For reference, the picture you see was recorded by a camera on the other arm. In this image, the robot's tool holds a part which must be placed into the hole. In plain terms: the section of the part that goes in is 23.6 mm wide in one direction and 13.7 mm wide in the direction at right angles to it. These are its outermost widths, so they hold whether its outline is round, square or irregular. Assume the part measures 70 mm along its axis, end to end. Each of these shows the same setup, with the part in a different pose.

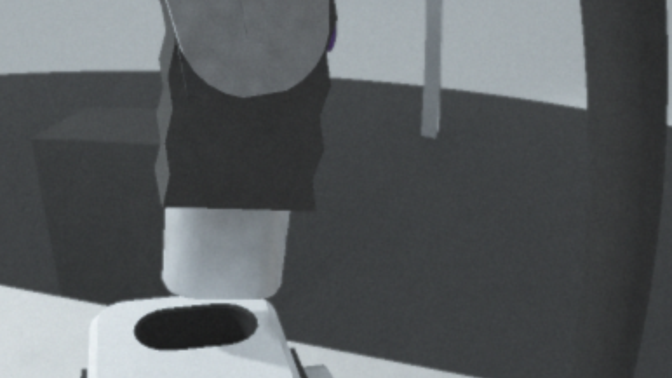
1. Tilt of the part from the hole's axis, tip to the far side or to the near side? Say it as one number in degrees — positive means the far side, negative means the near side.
-5
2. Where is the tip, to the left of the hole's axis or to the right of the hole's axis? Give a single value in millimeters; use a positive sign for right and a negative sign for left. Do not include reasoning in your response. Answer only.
+6
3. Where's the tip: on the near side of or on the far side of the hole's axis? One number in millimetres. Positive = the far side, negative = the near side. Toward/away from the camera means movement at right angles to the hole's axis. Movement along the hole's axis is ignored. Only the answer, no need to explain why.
+2
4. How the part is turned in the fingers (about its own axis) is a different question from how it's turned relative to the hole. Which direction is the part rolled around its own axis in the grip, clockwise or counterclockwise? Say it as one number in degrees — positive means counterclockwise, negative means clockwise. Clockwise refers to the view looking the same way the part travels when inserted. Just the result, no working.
0
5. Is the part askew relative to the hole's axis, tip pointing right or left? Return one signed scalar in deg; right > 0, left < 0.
-6
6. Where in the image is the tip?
(221, 284)
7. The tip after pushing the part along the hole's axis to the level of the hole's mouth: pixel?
(222, 319)

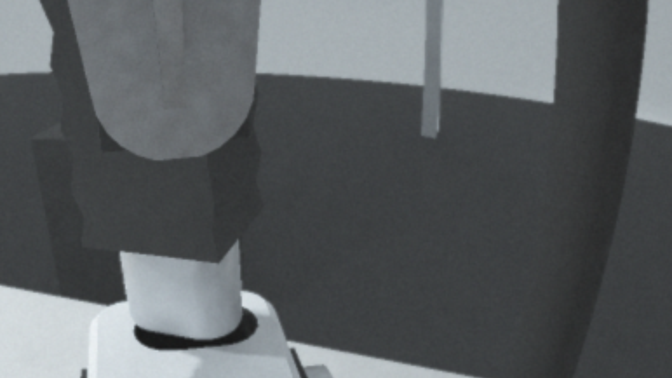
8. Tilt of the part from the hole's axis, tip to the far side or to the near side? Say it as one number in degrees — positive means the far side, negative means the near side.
-1
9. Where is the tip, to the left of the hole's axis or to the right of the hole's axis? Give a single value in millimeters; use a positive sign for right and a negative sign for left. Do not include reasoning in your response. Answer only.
-2
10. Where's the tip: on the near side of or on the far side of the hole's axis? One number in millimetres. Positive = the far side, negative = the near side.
0
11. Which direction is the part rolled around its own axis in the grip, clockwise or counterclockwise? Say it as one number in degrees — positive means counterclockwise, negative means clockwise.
-29
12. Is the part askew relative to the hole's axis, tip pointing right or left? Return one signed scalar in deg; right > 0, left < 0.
+2
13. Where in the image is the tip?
(185, 317)
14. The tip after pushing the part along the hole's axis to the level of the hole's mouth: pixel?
(186, 327)

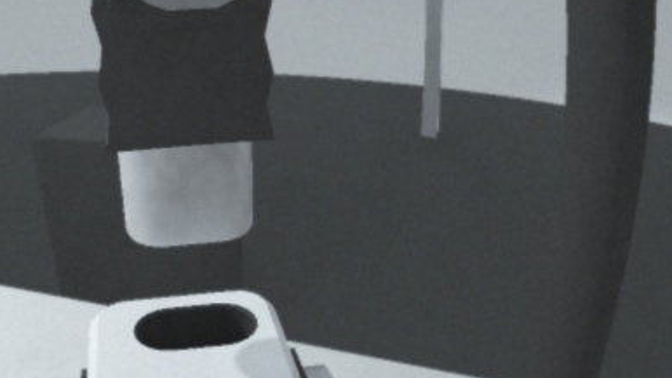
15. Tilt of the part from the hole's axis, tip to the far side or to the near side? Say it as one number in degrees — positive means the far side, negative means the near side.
0
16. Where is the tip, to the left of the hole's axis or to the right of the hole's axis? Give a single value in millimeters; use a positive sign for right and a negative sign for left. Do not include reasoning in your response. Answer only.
0
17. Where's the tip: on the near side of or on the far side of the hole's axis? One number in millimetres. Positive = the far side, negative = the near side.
0
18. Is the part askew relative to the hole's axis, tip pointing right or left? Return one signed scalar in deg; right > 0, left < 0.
0
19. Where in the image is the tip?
(190, 228)
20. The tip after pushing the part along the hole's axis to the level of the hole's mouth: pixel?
(195, 325)
